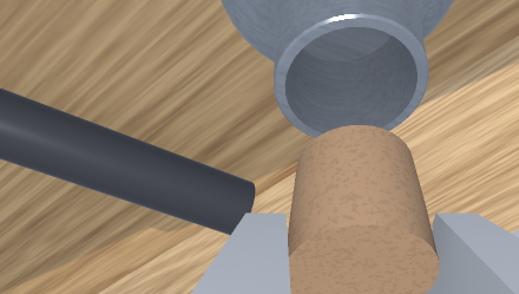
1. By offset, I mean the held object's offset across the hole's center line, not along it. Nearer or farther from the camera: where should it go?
nearer

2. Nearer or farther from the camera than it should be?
farther

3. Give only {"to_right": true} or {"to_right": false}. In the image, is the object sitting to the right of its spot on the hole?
{"to_right": false}

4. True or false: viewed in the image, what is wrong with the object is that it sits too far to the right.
False

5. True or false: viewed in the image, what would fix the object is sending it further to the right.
True

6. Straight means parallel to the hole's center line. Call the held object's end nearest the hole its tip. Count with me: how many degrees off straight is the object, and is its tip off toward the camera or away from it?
2 degrees, away from the camera.

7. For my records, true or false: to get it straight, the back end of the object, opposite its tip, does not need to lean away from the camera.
False
